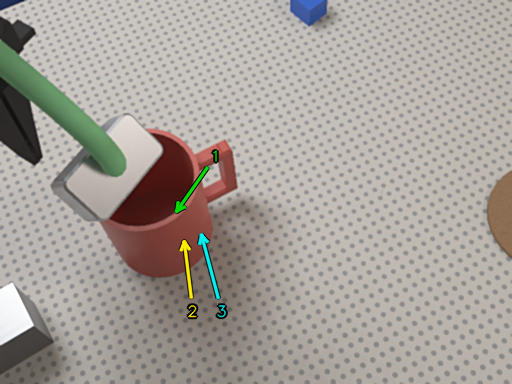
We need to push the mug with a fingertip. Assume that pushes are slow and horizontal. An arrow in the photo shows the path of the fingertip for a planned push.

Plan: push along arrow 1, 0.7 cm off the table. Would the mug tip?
No.

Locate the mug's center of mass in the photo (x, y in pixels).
[162, 206]
